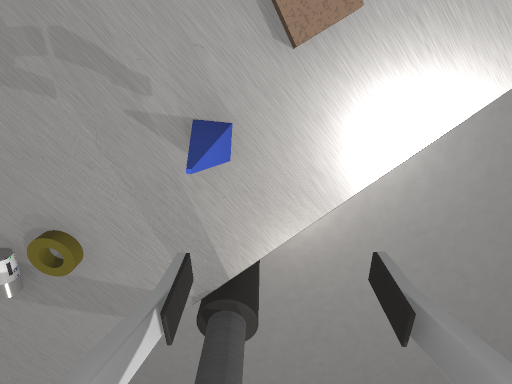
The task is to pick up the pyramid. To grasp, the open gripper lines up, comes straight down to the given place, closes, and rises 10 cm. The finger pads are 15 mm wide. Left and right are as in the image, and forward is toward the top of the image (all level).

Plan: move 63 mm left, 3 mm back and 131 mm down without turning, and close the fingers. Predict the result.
It's held firmly, and lifts cleanly.
